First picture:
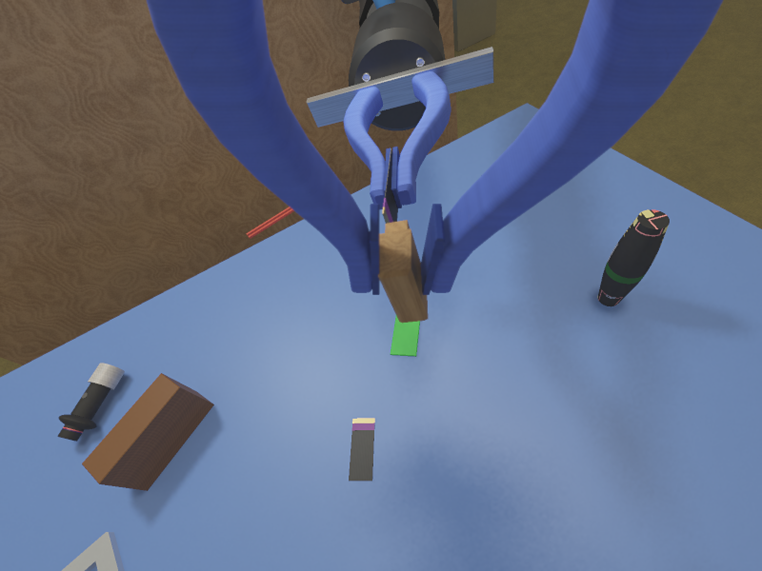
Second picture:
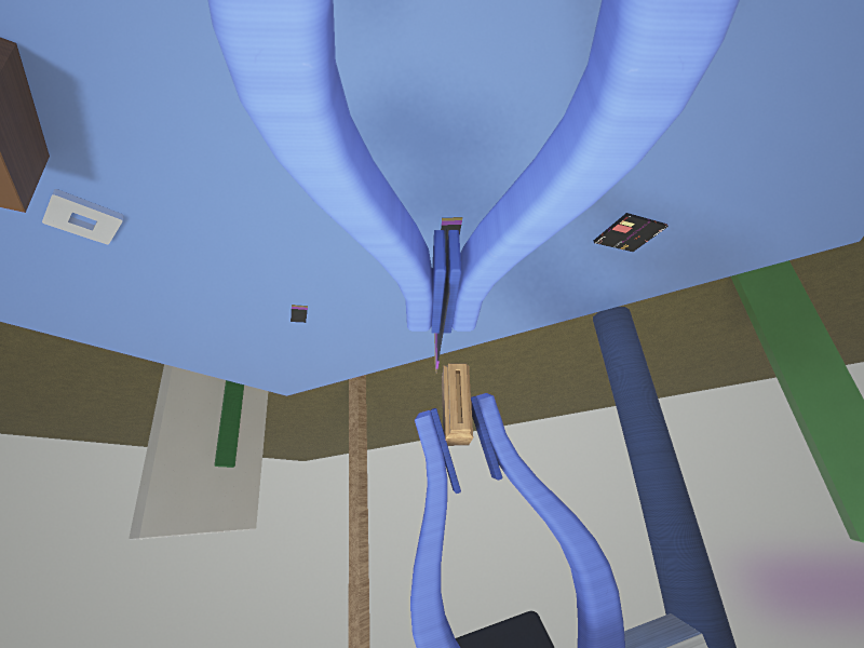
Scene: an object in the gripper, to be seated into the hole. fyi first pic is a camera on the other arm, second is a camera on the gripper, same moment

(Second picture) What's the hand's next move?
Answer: Swing the object's tail end 3 degrees to the near side, pivoting on its tip. Shift the object 11.9 mm right and 9.1 mm to the near side. Then push it straight in.
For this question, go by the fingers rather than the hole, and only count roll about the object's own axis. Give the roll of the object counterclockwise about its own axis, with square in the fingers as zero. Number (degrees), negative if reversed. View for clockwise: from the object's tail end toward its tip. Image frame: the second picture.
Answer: 0
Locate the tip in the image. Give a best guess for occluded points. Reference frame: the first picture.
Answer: (389, 231)
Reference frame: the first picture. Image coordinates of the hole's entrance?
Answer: (404, 247)
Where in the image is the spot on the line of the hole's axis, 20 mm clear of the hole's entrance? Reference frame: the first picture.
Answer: (405, 209)
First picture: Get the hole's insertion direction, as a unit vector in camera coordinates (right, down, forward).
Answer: [-0.04, 0.82, -0.57]
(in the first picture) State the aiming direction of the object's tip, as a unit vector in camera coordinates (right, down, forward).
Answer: [-0.09, 0.79, -0.61]
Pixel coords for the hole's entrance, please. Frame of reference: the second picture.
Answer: (459, 395)
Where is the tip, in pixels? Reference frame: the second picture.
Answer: (435, 347)
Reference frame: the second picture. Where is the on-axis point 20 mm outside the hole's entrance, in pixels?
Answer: (464, 378)
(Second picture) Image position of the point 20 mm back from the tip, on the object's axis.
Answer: (439, 318)
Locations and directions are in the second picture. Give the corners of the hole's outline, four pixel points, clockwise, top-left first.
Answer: (455, 370), (460, 370), (462, 422), (458, 422)
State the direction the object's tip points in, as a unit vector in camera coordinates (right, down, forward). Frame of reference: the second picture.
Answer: [-0.05, 0.48, 0.87]
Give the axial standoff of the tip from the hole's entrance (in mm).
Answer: 21.2 mm
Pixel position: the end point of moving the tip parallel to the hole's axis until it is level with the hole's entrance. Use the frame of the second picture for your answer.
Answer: (433, 368)
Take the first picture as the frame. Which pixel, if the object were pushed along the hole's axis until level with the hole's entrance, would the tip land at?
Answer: (387, 269)
